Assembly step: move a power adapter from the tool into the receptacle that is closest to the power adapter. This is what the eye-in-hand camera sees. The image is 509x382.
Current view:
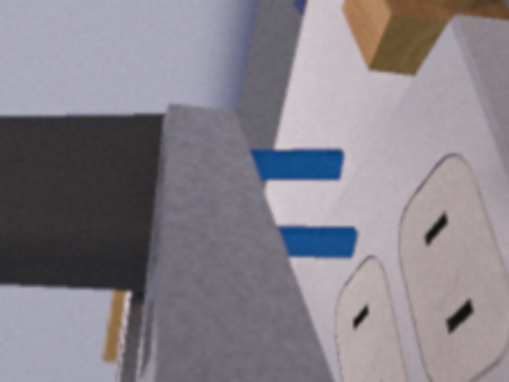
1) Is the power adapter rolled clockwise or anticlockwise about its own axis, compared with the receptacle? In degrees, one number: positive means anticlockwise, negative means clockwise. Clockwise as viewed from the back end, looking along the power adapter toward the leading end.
-3

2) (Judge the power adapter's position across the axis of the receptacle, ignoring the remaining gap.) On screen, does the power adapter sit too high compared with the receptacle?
Yes

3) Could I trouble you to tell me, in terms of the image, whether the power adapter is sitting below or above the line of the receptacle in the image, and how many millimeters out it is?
Above, 7.2 mm

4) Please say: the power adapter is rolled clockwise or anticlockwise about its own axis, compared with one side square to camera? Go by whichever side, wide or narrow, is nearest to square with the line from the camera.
Anticlockwise

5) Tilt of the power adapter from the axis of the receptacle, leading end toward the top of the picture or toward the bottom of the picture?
Up

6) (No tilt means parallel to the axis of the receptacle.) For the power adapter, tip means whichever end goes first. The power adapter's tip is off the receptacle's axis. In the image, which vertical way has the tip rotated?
Up

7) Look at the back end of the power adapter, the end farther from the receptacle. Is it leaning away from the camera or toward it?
Away

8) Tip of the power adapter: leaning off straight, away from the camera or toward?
Toward

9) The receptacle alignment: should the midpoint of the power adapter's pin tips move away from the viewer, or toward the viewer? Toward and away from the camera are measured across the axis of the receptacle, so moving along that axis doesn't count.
Toward

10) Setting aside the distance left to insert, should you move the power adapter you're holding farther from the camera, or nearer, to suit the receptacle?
Nearer
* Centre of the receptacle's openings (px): [447, 271]
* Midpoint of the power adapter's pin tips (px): [349, 202]
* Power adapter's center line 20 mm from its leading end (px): [202, 200]
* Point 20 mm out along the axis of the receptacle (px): [292, 248]
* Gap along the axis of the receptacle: 11.5 mm
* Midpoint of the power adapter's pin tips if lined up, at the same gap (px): [357, 257]
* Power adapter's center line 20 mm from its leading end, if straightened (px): [205, 182]
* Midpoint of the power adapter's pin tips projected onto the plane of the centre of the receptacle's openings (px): [433, 214]
